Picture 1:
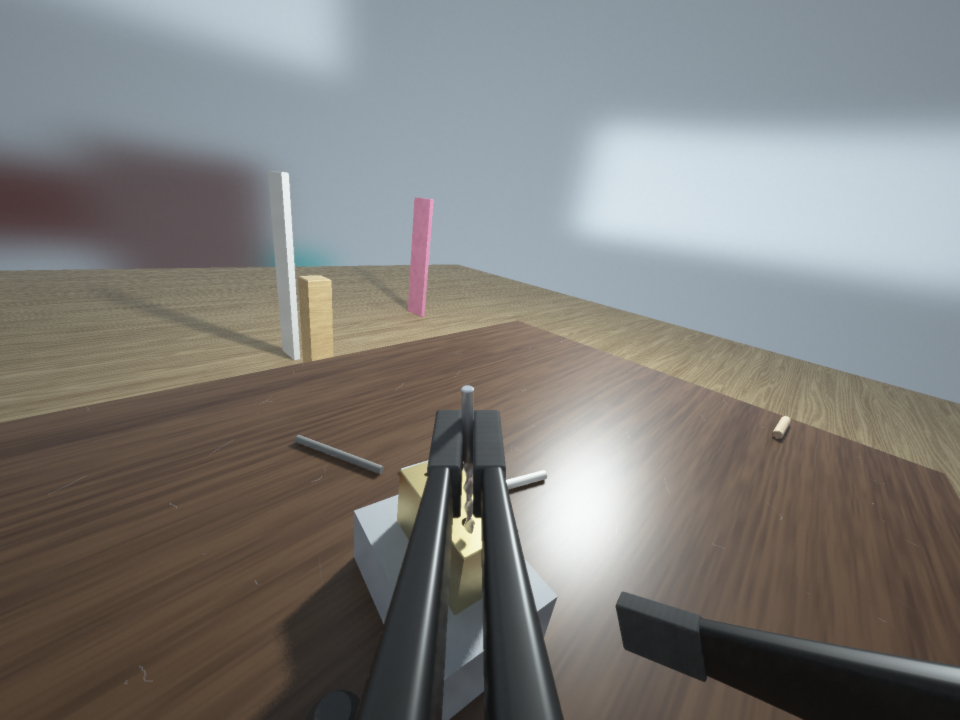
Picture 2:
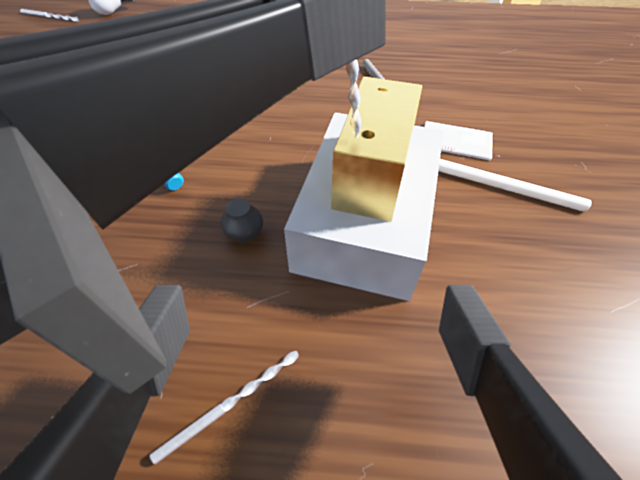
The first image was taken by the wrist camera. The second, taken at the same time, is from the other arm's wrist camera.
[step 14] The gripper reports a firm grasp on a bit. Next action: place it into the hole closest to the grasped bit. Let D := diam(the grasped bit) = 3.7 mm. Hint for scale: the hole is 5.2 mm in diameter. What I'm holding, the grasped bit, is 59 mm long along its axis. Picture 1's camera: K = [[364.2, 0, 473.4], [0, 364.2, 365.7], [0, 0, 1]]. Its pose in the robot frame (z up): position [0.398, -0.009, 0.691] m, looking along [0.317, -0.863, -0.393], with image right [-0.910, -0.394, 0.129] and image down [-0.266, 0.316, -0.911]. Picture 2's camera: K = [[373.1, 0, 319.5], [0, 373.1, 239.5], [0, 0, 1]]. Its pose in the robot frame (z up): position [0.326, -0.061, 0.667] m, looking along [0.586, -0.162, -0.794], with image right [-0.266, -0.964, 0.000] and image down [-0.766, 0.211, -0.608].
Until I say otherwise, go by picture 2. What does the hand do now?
Swing the bit's top 8° to the right and 3° toward the viewer, pivoting on its leading end. Shift the bit 4.0 mm to the right and 4.3 mm away from the viewer. Then guide it straight in.
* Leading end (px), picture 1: (468, 530)
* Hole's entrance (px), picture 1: (468, 522)
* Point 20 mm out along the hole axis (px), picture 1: (475, 480)
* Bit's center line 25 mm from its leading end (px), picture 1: (468, 477)
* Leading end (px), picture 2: (356, 135)
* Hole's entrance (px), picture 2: (367, 134)
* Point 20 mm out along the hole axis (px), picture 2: (374, 81)
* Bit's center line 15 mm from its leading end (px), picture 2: (353, 94)
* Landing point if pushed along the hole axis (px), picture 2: (355, 141)
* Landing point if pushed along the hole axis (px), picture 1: (467, 535)
